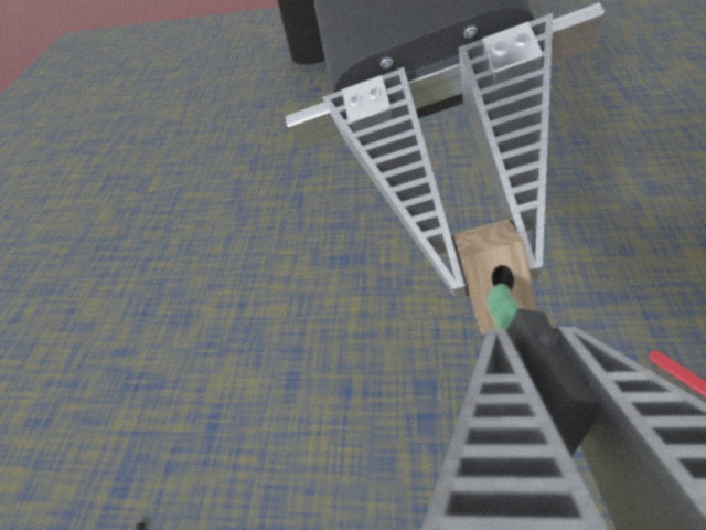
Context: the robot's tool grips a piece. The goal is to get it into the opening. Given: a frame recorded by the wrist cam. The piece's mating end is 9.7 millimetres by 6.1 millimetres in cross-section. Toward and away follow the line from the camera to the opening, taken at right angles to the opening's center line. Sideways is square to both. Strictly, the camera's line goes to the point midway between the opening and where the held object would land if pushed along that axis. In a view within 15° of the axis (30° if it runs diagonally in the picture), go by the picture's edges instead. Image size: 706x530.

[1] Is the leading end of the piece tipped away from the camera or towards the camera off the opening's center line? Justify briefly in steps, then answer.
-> Leading end at (497, 296)
50 mm back along its center line: (567, 428)
If it were straight, that would be at (550, 417)
The difference has a component of 16.9 px away from the camera
At about 3.77 px/mm, that's 16.9 / 3.77 = 4.5 mm
Its back end leans asin(4.5 / 50) = 5° that way, so its leading end points towards the camera
Answer: Towards

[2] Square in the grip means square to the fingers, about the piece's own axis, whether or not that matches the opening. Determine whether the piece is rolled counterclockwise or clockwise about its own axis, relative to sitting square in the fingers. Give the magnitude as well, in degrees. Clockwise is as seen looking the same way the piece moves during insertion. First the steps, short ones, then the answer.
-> Across its leading end, its midline runs from (488, 295) to (506, 298)
Square in the fingers, that would run from (487, 297) to (506, 295)
So it's rolled about 18° clockwise
Answer: 18 deg clockwise

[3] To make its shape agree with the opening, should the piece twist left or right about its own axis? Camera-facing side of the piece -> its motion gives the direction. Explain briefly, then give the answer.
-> Across its leading end, its midline runs from (488, 295) to (506, 298)
Matched to the opening, that would run from (487, 299) to (506, 294)
So it's rolled about 31° right
Answer: Left

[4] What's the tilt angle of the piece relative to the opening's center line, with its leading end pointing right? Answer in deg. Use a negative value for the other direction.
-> -2

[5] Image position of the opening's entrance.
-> (502, 279)

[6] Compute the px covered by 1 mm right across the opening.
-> 3.2

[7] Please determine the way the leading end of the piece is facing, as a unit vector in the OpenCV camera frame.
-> [0.01, -0.47, 0.88]

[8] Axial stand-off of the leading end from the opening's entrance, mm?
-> 10.6 mm

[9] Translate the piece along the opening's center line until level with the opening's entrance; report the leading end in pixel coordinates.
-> (490, 280)
